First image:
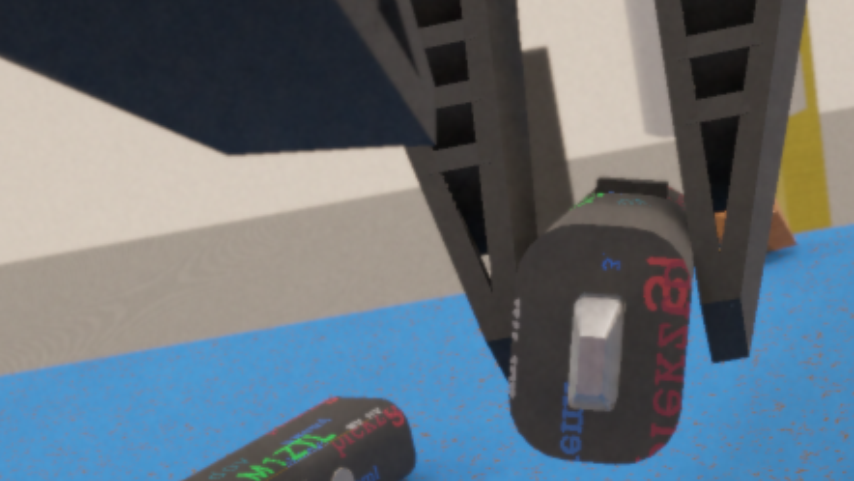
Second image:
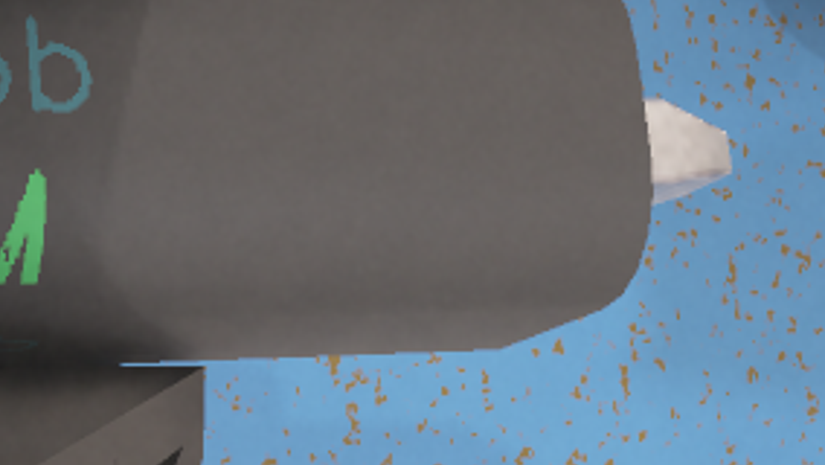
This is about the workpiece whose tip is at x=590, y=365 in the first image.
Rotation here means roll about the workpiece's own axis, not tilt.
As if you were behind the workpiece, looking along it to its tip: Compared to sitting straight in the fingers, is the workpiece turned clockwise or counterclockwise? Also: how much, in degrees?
counterclockwise, 14°
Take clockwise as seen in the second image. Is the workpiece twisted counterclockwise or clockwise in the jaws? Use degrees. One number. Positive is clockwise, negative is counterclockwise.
-14
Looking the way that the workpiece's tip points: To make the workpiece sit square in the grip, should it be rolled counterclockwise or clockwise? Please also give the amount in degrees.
clockwise, 14°
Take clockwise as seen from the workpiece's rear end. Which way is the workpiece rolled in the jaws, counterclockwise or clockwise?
counterclockwise
